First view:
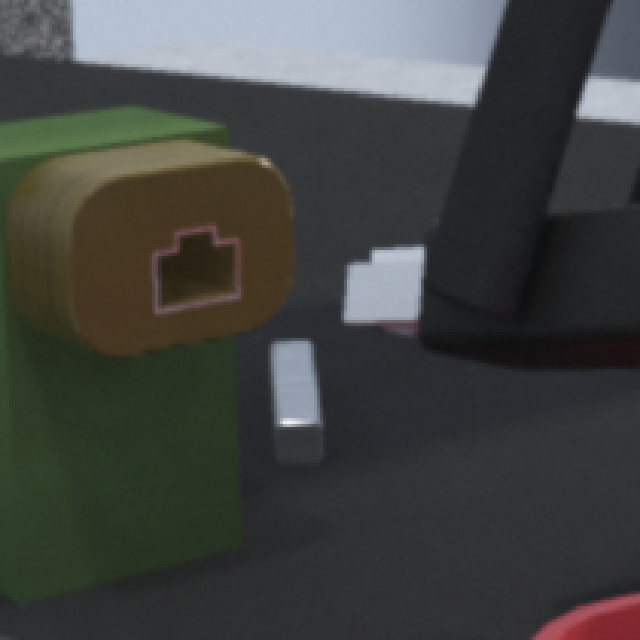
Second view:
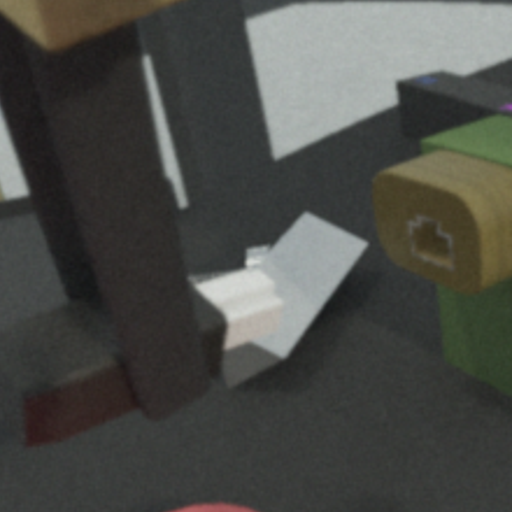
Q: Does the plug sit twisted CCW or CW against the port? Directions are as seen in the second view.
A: It sits twisted 19° CW.

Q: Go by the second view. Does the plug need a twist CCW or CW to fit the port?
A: It needs a 19° twist CCW.

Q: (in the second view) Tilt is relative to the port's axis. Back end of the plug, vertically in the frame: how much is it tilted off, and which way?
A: 6°, up

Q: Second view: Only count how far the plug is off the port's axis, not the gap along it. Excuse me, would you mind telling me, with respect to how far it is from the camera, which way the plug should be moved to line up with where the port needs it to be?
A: Farther from the camera

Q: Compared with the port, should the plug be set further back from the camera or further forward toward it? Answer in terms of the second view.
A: Further back

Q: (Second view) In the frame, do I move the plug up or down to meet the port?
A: down

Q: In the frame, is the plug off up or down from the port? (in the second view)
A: up

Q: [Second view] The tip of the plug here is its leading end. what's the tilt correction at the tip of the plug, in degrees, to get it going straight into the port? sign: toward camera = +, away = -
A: +12°
